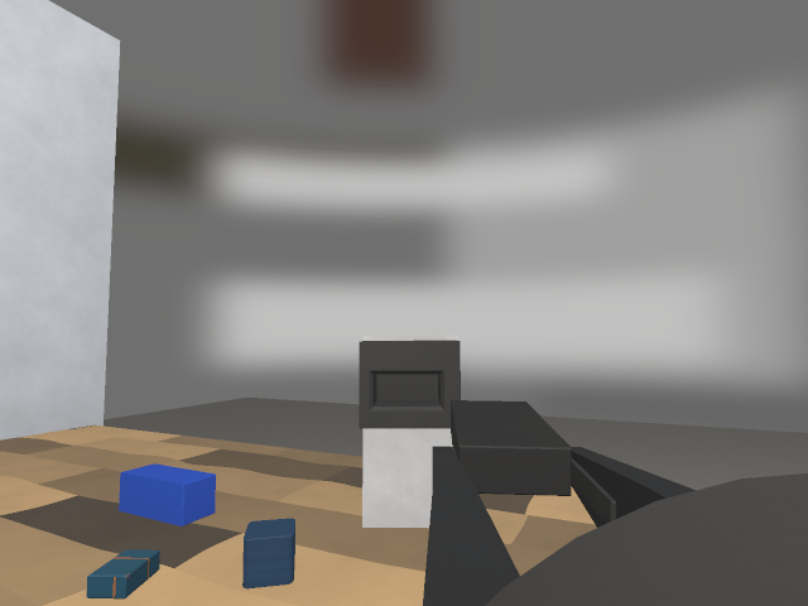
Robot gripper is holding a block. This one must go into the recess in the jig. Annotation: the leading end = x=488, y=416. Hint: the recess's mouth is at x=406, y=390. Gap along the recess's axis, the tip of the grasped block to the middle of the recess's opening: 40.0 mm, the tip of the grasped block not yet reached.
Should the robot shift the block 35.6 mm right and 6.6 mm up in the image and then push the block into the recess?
Not yet. That move goes the wrong way. Swing the block's back end 2.4° right and 3.4° up in the image, pivoting on its leading end. Shift the block 35.6 mm left and 6.6 mm up in the image. Then guide it straight in.
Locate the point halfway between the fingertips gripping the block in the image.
x=505, y=457
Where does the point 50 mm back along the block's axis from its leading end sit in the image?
x=505, y=451
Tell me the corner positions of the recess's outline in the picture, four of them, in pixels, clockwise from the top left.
x=372, y=374, x=440, y=374, x=440, y=406, x=373, y=407
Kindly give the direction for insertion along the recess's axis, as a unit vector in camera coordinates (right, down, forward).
[0.02, 0.08, 1.00]
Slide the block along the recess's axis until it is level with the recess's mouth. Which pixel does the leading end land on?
x=476, y=403
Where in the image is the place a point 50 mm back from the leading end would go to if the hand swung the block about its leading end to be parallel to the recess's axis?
x=511, y=441
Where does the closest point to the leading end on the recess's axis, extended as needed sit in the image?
x=405, y=400
